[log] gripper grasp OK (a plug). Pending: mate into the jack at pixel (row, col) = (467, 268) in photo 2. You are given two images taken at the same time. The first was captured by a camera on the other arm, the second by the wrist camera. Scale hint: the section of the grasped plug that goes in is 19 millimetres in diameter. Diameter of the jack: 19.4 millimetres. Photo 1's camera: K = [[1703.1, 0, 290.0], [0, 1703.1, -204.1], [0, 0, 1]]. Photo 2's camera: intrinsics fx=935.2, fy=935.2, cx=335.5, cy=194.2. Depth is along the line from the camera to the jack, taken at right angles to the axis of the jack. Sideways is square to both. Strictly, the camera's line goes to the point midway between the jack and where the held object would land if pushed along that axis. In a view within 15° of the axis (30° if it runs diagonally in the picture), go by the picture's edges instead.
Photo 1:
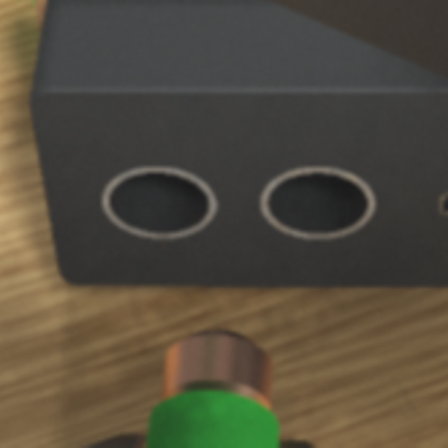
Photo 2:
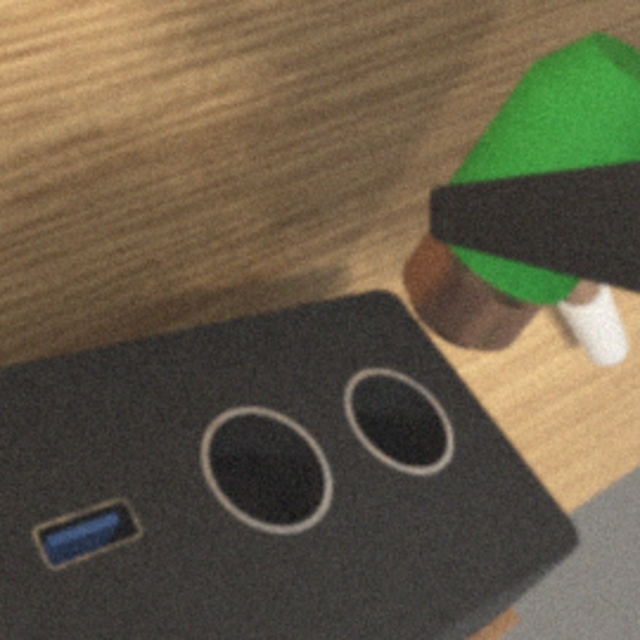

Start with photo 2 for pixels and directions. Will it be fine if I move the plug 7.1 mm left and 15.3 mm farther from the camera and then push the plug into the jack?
Not yet. That move goes the wrong way. Tilt the plug's back end 2 degrees closer to the camera, pivoting on its tip. Shift the plug 7.1 mm left and 15.3 mm closer to the camera. Then push it straight in.
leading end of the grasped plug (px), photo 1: (220, 349)
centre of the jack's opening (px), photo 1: (317, 203)
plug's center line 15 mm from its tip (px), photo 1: (213, 430)
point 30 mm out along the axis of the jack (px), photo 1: (317, 343)
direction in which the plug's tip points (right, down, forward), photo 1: [0.05, -0.66, 0.75]
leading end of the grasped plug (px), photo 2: (449, 314)
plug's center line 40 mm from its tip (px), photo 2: (618, 95)
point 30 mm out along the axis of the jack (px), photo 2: (363, 340)
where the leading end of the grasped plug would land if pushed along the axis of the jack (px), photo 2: (347, 440)
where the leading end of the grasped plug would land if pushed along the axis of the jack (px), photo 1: (228, 202)
